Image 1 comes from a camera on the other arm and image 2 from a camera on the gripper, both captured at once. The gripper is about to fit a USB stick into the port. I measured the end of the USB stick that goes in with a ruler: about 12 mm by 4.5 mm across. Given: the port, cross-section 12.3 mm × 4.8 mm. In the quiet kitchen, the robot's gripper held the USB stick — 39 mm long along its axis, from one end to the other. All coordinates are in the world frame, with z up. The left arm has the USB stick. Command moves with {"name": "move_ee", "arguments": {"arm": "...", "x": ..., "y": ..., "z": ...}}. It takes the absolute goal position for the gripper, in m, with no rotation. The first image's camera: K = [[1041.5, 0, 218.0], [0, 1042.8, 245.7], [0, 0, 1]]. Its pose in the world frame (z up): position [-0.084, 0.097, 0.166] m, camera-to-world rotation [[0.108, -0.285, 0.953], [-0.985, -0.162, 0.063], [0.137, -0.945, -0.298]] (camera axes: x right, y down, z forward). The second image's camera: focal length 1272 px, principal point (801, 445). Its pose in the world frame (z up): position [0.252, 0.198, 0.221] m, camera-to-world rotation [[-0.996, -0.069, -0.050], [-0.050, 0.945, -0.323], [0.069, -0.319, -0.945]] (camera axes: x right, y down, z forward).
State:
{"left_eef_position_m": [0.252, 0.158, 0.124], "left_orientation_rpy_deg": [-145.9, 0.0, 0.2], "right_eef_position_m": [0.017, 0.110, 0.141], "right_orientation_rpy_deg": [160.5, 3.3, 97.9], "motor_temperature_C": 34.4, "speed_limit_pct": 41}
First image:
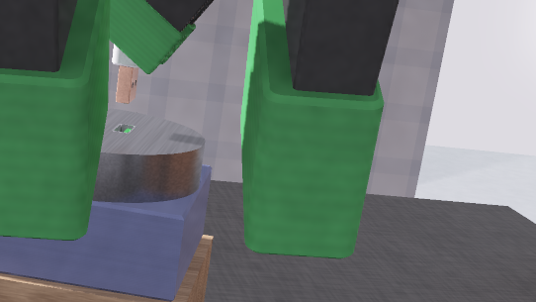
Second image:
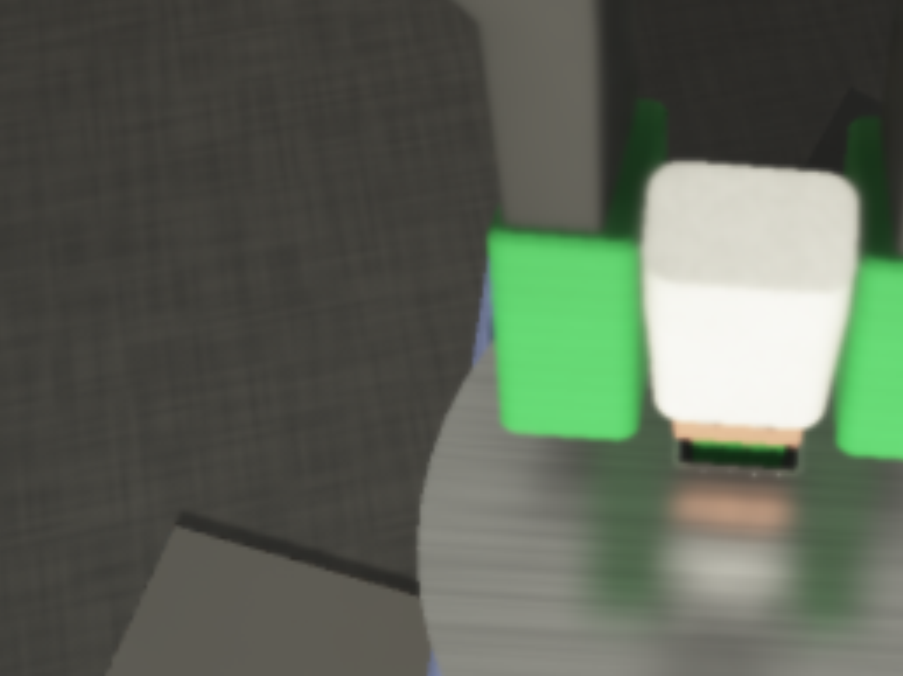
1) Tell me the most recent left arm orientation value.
[-145.9, 0.0, 0.2]
